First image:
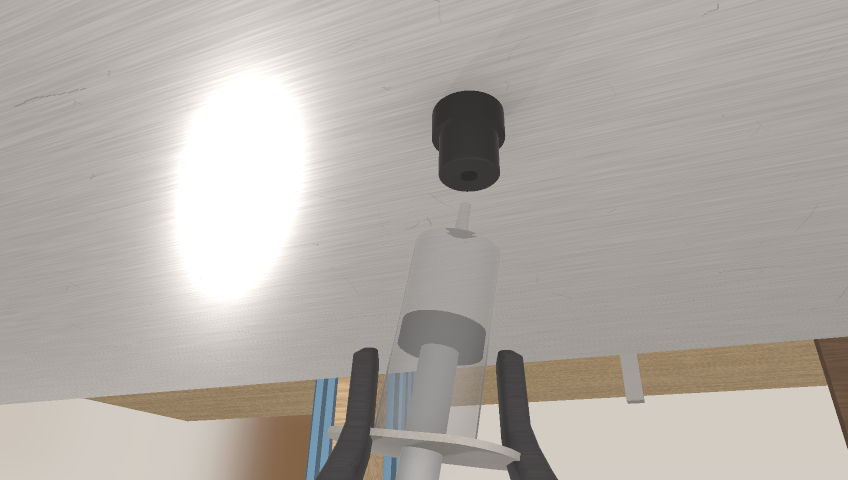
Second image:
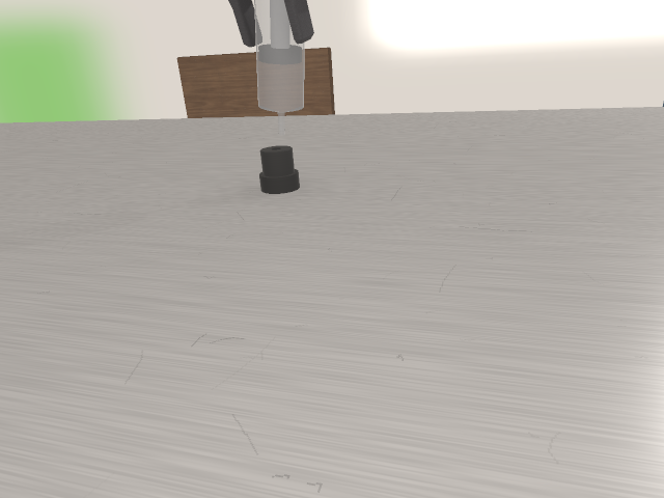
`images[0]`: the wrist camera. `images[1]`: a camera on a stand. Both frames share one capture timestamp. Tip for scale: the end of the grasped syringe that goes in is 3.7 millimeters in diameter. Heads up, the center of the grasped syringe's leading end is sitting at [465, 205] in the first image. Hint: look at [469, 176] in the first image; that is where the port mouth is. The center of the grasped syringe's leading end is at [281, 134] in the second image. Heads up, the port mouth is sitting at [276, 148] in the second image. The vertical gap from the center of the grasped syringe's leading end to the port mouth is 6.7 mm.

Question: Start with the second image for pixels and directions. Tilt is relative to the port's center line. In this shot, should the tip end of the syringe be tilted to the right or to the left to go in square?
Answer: It should be tilted to the right.
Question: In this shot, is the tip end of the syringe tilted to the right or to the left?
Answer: It's tilted to the left.
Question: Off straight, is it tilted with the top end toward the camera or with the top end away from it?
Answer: Top toward
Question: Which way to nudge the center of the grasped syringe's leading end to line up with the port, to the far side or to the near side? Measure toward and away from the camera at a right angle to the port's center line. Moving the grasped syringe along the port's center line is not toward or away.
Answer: near side
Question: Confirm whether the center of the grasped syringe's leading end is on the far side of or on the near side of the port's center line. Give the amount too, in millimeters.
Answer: 2 mm to the far side
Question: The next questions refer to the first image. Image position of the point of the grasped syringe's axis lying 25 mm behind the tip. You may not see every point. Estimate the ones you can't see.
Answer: [451, 286]
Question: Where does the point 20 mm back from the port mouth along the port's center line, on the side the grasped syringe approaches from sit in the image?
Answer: [470, 240]
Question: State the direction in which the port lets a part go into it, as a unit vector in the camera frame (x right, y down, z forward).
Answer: [0.02, -0.89, 0.46]
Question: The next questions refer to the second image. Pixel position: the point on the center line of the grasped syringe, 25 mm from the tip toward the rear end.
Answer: [280, 84]
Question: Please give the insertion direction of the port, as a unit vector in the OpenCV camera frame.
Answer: [0.06, 0.92, 0.40]
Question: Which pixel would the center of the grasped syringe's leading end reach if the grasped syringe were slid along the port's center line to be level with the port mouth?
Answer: [283, 147]
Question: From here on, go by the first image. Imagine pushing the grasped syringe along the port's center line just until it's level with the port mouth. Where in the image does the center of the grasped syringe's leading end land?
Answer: [465, 184]
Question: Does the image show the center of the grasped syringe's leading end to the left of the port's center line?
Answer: yes
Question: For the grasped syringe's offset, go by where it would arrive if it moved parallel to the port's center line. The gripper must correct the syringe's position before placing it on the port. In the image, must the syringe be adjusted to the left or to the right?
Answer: To the right
